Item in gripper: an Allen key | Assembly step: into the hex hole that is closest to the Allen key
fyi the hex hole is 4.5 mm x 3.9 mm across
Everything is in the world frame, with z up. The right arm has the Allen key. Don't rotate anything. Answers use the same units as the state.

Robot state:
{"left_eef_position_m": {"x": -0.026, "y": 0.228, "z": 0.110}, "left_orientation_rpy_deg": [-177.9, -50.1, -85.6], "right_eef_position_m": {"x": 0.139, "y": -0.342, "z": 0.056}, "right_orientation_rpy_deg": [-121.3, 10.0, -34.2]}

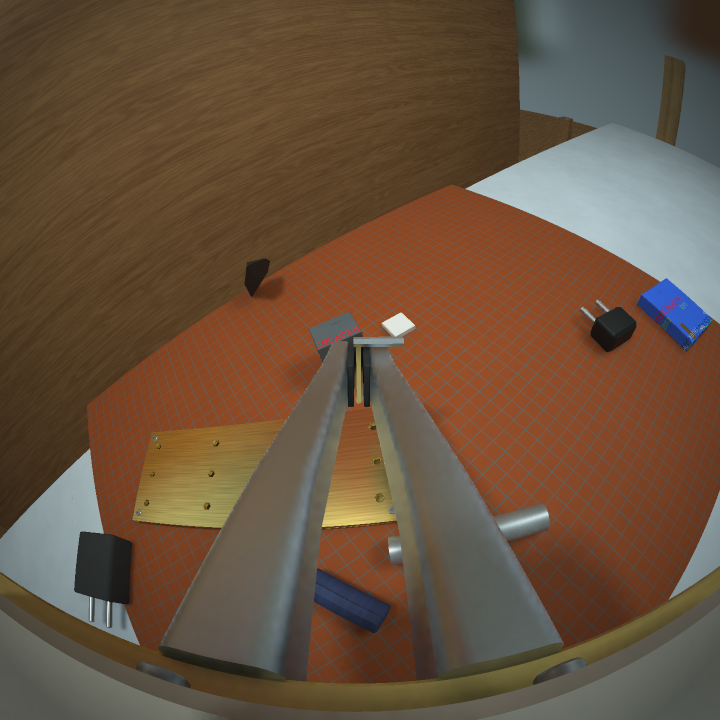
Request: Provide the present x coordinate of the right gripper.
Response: 0.139
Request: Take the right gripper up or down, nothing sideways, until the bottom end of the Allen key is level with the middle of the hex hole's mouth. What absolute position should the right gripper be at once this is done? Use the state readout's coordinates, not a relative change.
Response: {"x": 0.139, "y": -0.342, "z": 0.030}
